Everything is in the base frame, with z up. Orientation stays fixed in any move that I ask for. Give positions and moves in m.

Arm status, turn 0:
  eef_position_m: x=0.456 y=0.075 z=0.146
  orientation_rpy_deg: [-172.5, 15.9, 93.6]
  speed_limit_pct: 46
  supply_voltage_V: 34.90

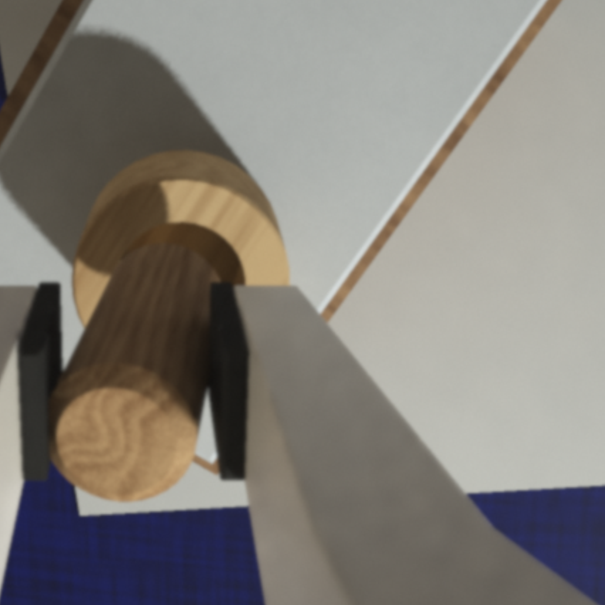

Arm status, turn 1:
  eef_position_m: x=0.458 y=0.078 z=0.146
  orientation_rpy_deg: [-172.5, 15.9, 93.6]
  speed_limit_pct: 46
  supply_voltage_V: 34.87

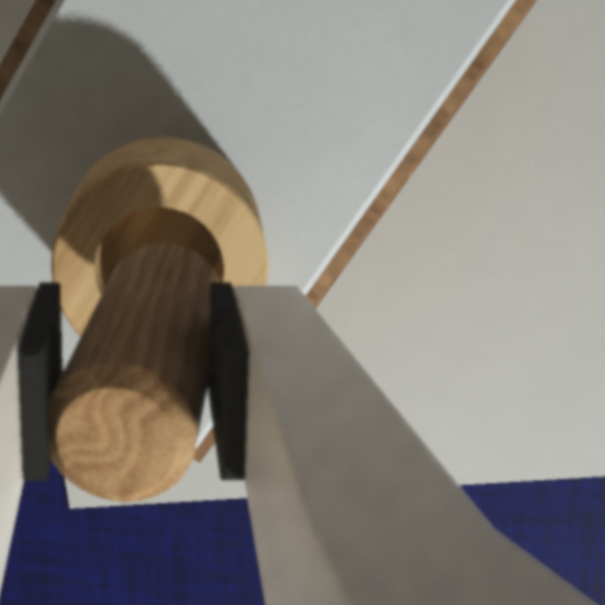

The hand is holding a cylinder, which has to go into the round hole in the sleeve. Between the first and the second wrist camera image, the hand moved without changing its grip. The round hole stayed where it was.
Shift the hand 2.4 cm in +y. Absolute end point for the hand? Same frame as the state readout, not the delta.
x=0.458 y=0.102 z=0.146
